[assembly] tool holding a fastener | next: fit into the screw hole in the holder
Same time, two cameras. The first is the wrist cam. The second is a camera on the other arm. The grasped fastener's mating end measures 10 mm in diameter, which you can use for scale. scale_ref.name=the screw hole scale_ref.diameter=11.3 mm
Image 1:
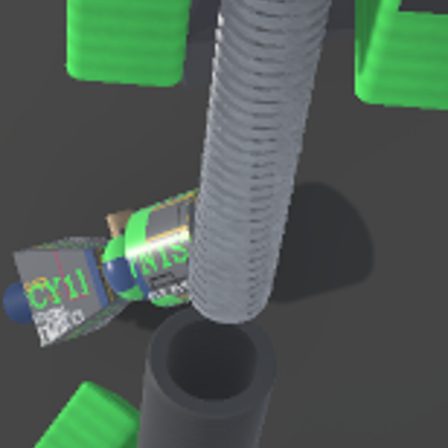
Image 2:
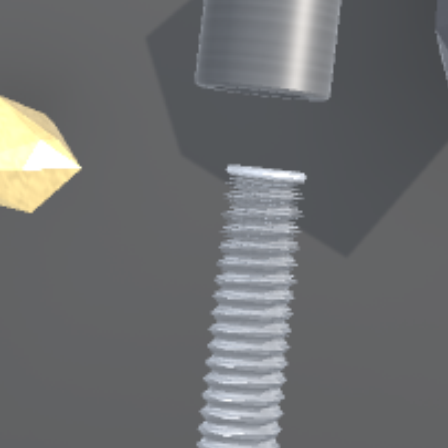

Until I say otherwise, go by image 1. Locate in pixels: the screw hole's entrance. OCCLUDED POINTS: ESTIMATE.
(211, 359)

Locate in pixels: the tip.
(228, 290)

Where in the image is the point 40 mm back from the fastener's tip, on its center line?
(264, 70)

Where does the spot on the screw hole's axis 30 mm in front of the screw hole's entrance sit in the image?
(236, 221)

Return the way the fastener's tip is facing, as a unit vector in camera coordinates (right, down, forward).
[-0.02, 0.47, 0.88]

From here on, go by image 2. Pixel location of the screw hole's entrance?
(261, 92)

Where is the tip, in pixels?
(266, 168)

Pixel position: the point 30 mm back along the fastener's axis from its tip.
(240, 419)

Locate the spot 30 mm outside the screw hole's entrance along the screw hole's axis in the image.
(231, 349)

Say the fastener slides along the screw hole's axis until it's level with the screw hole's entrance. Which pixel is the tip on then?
(275, 96)

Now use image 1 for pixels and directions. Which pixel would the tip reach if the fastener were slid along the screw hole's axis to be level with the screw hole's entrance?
(221, 327)

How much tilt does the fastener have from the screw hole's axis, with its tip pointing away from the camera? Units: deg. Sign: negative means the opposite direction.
0

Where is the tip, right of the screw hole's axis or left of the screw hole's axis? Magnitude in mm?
0 mm

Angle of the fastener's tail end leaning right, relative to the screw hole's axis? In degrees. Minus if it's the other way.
-1

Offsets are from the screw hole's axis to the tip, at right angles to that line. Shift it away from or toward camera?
Toward

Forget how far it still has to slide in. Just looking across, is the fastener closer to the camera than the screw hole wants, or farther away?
farther away
